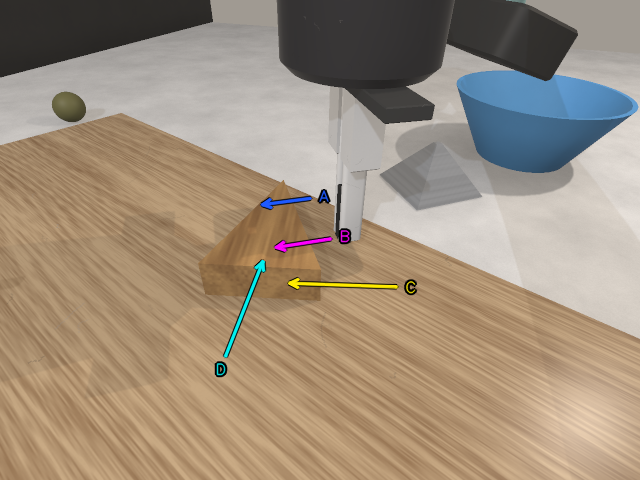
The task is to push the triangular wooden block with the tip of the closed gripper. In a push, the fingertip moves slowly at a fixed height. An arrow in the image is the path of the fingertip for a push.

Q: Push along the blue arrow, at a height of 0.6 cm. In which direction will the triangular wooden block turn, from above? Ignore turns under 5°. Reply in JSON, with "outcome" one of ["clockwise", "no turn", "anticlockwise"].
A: {"outcome": "anticlockwise"}
